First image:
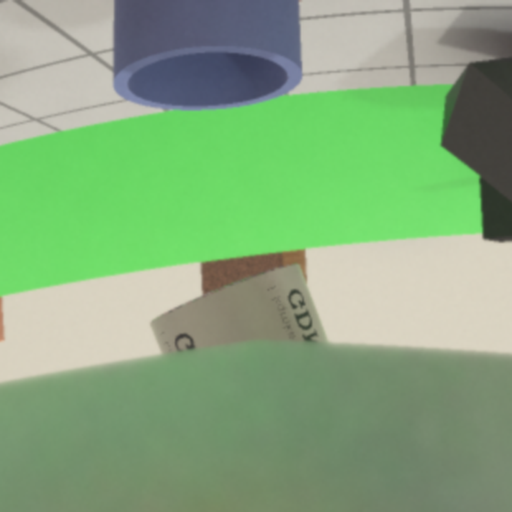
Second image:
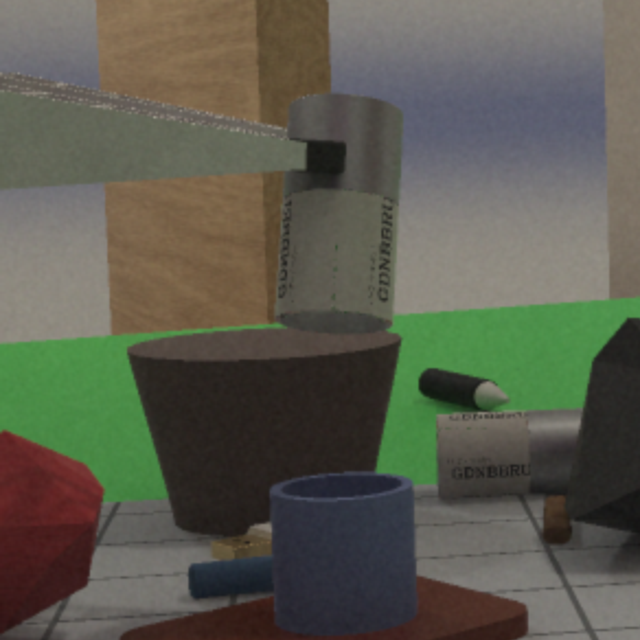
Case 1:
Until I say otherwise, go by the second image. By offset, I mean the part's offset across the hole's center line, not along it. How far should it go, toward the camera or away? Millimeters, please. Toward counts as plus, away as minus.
+1.5 mm

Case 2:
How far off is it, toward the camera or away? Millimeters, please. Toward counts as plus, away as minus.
-1.5 mm

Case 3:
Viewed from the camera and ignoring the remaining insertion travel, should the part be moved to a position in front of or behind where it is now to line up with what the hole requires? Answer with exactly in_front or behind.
in_front

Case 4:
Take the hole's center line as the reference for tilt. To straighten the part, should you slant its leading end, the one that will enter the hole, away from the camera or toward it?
away

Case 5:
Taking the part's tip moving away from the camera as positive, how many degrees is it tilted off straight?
-17°

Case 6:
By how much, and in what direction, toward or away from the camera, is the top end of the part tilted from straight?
17° away from the camera

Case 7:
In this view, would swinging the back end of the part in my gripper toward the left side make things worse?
No

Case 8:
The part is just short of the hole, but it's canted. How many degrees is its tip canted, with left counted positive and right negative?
+5°
